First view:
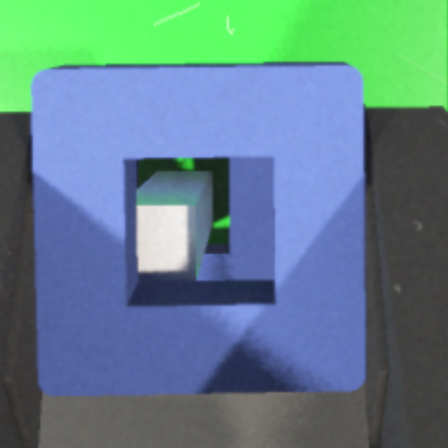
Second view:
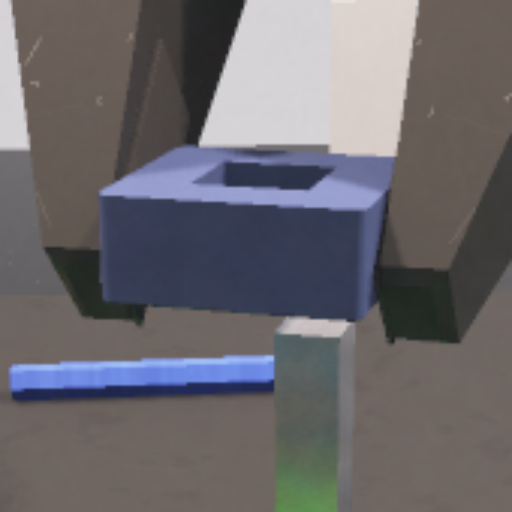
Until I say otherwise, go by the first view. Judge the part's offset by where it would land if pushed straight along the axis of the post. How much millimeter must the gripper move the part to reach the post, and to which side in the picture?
5.0 mm to the left

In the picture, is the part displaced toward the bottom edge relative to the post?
No

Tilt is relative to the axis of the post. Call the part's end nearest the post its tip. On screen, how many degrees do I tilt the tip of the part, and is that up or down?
3°, down

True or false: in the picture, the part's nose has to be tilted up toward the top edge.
False
